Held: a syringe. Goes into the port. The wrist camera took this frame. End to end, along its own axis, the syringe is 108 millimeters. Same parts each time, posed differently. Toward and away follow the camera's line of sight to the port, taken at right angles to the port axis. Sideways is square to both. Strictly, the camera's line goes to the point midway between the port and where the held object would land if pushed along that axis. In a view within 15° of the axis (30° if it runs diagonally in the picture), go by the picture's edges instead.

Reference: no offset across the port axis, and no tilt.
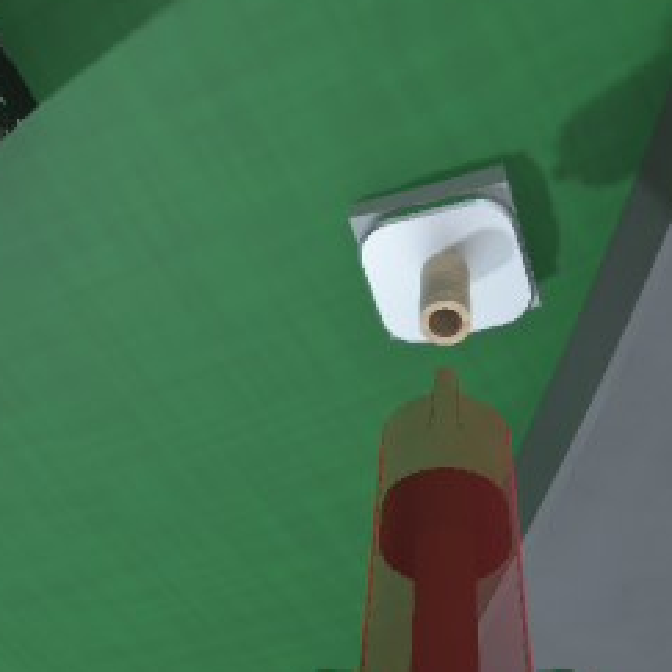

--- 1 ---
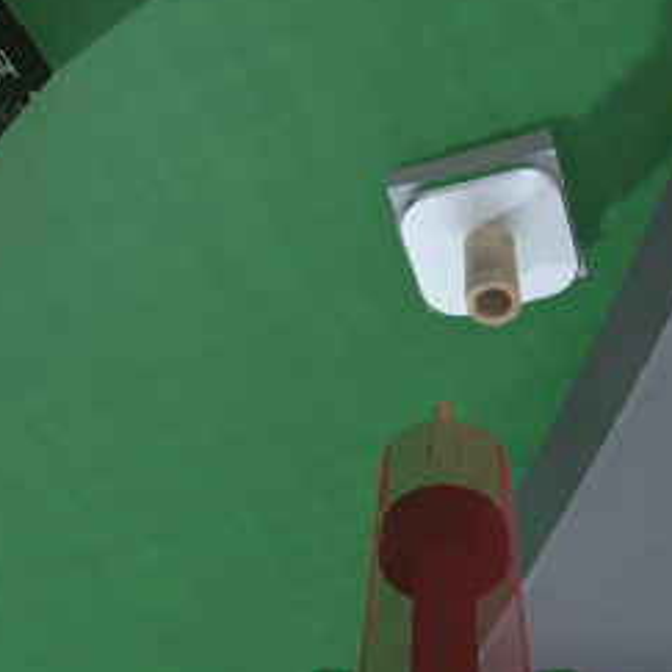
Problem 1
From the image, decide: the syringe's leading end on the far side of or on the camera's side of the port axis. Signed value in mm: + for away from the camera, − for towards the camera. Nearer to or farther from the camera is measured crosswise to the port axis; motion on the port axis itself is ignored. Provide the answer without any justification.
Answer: 13
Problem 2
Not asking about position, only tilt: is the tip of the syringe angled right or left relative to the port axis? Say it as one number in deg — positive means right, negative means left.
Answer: -1
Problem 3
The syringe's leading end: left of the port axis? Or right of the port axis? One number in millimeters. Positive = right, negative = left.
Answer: -9
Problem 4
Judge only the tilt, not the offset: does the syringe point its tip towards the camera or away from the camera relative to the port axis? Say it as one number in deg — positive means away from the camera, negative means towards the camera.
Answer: 11
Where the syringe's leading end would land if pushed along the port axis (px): [443, 366]

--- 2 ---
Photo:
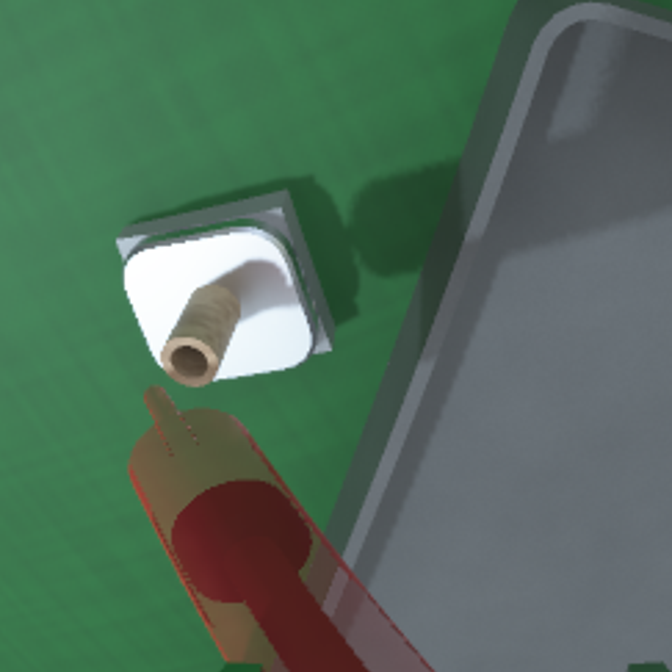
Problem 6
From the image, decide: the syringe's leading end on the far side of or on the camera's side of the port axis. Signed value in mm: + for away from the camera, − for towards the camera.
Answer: 7
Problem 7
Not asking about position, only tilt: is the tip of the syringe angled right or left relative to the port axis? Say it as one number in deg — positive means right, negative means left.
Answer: -30
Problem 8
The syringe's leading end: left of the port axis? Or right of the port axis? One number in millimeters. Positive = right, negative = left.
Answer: -3
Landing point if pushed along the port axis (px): [158, 385]

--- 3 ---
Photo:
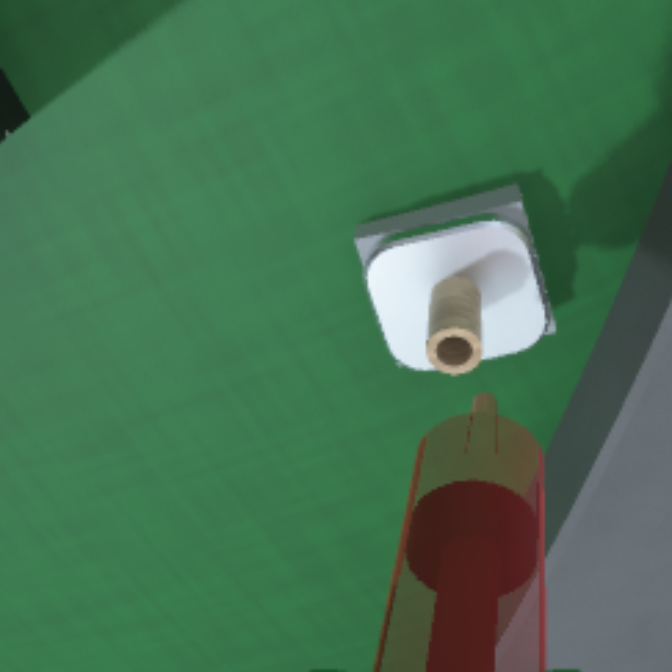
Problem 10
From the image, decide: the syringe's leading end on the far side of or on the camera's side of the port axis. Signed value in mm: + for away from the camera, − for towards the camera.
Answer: 7
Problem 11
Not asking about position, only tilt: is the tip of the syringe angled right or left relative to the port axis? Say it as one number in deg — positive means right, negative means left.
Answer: 3
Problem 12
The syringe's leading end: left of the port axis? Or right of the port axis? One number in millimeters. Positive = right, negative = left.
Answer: 5
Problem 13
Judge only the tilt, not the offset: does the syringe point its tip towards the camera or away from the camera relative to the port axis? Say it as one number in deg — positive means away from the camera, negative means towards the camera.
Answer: 4
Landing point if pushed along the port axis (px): [484, 383]

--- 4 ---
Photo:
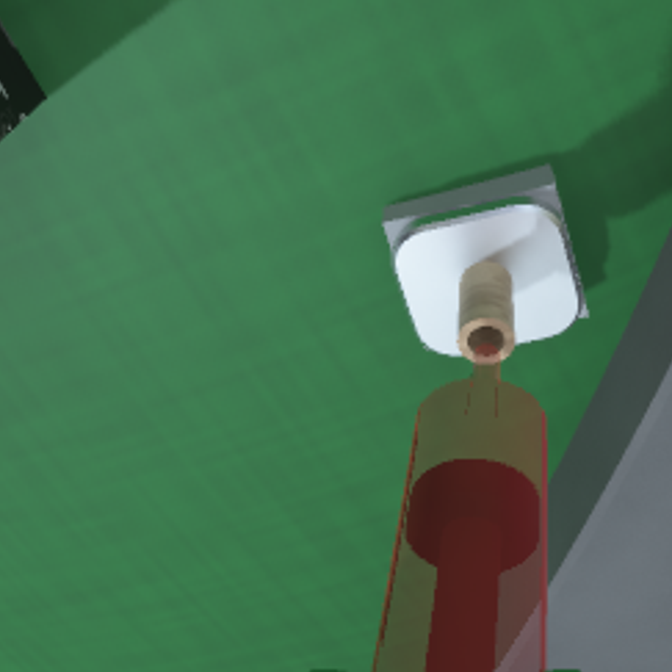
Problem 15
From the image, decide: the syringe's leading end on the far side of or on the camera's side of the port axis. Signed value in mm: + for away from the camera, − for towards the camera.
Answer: 0
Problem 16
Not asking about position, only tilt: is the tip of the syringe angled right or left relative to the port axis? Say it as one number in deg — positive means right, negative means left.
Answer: 3
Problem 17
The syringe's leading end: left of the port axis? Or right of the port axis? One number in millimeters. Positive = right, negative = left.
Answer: 0
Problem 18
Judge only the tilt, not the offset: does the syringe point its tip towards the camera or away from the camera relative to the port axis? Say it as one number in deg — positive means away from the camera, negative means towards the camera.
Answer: -2
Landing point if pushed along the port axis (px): [486, 343]

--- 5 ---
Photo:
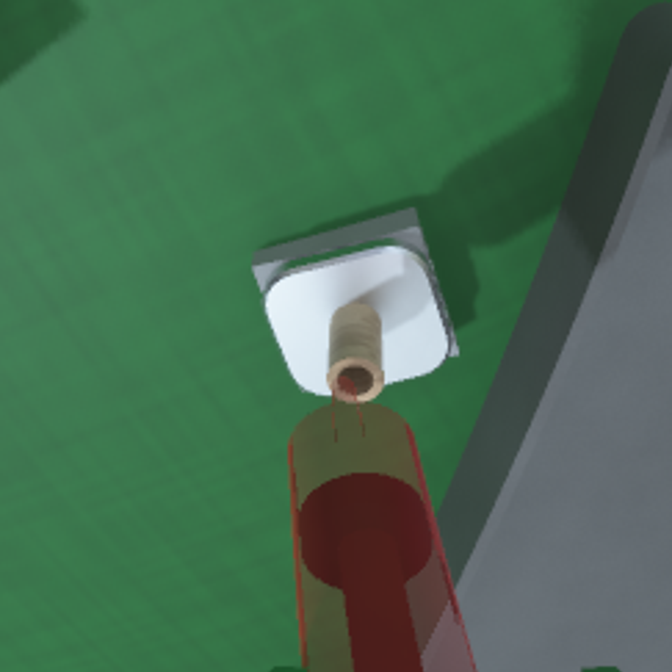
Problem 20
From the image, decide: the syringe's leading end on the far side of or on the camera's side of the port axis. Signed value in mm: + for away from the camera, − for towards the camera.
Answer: -1
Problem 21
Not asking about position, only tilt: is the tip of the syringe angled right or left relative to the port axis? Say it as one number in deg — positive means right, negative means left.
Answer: -5
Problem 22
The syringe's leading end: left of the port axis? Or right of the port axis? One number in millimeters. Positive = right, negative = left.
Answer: -2
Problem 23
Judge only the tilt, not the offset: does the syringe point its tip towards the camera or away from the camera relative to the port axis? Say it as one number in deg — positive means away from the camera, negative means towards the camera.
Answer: 1
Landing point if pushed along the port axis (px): [342, 377]

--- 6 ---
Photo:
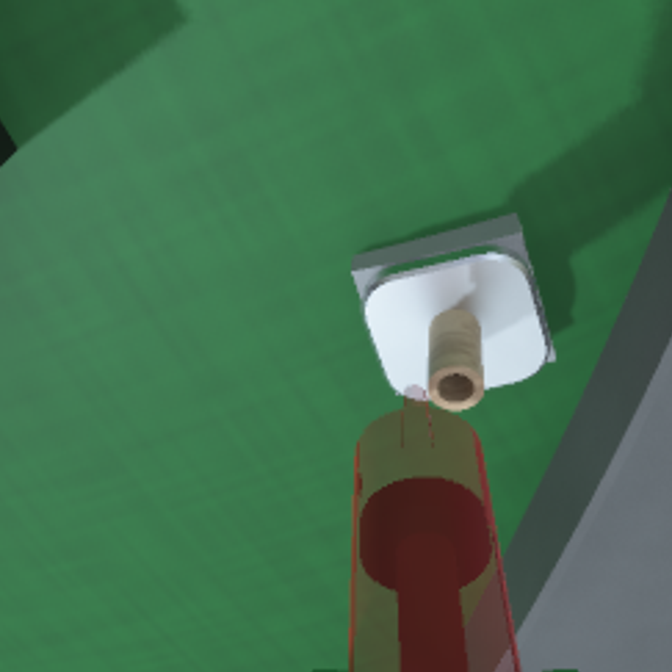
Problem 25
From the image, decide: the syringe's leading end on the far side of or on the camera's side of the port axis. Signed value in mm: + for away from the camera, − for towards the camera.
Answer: 0
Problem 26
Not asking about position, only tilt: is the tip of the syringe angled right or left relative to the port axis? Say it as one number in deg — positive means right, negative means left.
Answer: -3
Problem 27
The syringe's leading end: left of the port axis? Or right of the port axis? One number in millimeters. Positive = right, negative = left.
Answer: -6
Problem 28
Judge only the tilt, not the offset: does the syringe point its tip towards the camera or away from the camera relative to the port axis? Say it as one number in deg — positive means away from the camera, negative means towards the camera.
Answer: 3
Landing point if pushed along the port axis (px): [415, 389]

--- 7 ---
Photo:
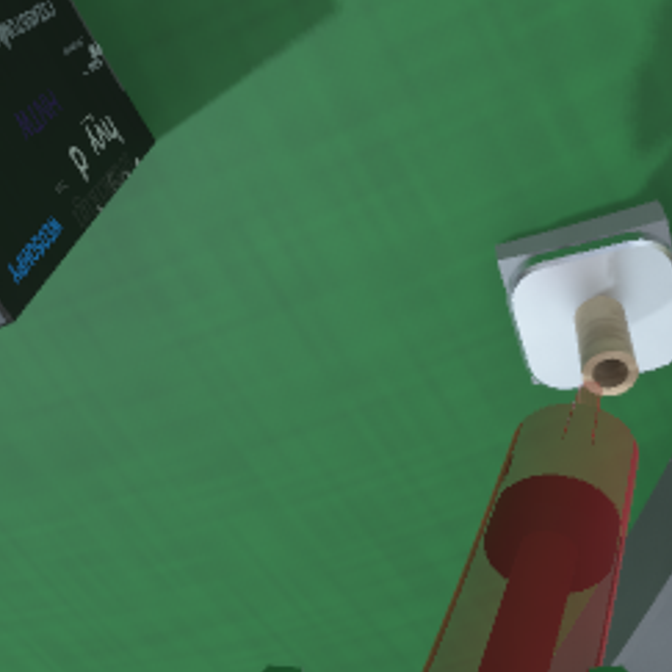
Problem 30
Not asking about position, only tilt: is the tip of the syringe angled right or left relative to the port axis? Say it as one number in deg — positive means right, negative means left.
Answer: 12
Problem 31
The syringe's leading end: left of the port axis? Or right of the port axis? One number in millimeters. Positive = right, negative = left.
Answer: -3
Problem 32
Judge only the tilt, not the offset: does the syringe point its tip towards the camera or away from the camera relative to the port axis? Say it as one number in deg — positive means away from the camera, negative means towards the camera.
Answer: 4
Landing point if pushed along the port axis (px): [588, 375]
